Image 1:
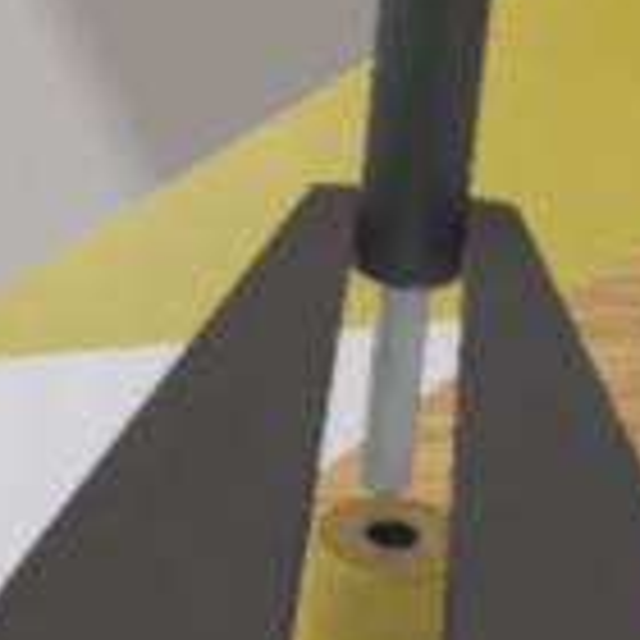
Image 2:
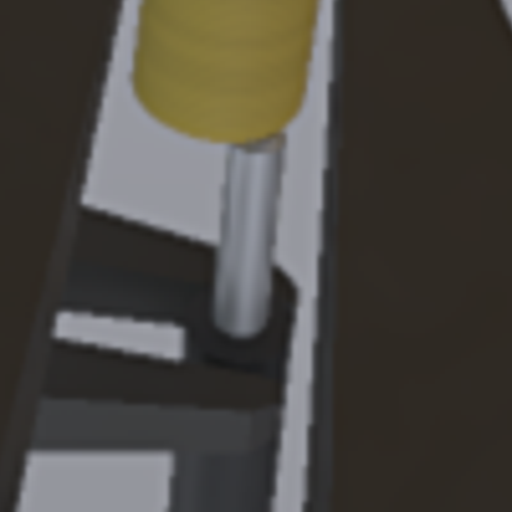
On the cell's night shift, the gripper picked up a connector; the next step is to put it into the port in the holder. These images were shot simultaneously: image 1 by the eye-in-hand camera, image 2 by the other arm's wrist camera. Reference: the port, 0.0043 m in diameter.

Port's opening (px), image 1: [392, 535]
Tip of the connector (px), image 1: [383, 488]
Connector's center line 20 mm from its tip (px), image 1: [409, 242]
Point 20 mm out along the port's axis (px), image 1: [420, 292]
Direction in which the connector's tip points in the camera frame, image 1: [-0.10, 0.95, 0.31]
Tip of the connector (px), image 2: [258, 128]
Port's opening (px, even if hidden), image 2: [218, 88]
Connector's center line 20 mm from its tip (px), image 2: [237, 342]
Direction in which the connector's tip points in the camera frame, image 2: [0.07, -0.86, -0.50]
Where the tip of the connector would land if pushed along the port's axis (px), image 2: [261, 106]
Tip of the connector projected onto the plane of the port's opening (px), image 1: [381, 511]

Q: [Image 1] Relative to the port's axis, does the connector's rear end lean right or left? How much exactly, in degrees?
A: 0°

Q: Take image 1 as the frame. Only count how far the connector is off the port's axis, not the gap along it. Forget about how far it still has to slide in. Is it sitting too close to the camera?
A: No

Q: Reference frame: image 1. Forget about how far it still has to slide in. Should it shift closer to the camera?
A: Yes

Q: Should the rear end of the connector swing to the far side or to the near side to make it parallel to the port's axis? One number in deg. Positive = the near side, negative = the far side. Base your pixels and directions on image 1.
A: +2

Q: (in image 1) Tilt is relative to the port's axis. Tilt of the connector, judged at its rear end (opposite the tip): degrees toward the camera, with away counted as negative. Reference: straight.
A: -2°

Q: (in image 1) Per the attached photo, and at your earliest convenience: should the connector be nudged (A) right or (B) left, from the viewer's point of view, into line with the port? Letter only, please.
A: A

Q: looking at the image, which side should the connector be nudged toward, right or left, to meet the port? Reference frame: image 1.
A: right
